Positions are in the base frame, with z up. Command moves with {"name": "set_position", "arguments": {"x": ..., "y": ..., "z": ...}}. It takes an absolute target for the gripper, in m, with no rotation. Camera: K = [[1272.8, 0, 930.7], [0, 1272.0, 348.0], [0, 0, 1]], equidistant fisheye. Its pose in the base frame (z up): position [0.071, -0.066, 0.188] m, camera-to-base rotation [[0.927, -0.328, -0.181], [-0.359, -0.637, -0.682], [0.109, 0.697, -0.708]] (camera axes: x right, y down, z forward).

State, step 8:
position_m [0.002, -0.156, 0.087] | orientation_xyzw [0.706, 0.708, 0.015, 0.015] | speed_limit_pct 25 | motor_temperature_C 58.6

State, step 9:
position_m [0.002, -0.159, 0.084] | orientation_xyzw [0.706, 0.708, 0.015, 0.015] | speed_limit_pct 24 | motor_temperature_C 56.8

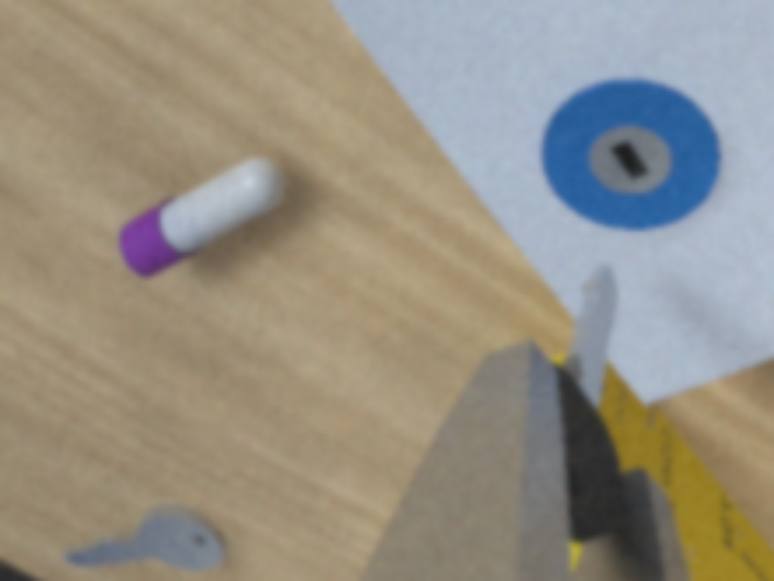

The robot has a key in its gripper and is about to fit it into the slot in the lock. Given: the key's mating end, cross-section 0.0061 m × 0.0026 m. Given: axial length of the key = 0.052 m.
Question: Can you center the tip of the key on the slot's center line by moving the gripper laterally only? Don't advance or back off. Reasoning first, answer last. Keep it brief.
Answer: Now at [0.002, -0.159, 0.084]
Move by [0.009, 0.009, 0.000]
x: 0.002 + 0.009 = 0.011
y: -0.159 + 0.009 = -0.150
z: 0.084 + 0.000 = 0.084
So: {"name": "set_position", "arguments": {"x": 0.011, "y": -0.150, "z": 0.084}}
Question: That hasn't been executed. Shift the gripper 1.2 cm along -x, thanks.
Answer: {"name": "set_position", "arguments": {"x": -0.010, "y": -0.159, "z": 0.084}}
